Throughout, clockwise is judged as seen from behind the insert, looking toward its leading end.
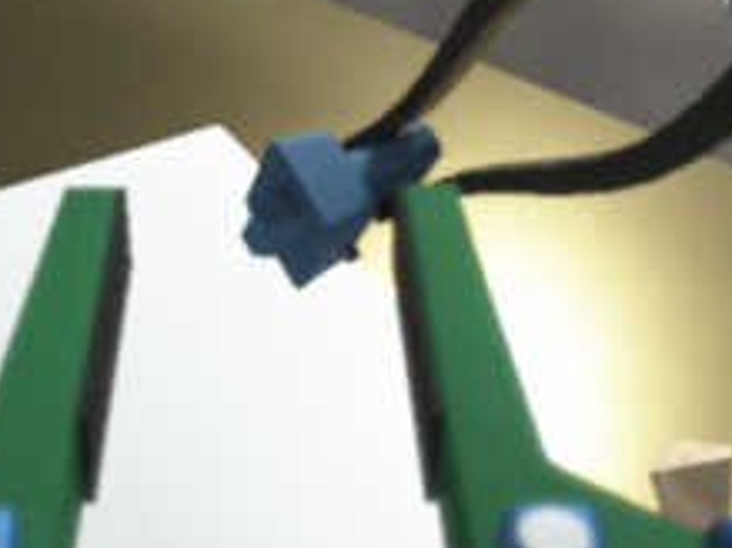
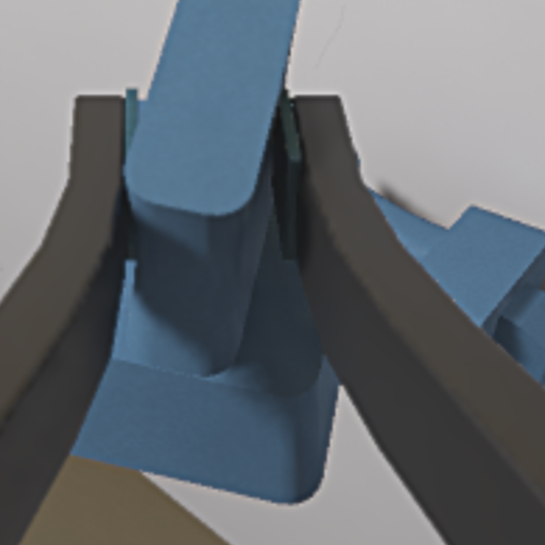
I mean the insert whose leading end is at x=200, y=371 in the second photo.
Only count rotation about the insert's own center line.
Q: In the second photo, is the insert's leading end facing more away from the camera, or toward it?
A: Away

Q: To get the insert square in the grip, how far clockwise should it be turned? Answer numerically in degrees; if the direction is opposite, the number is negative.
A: -14
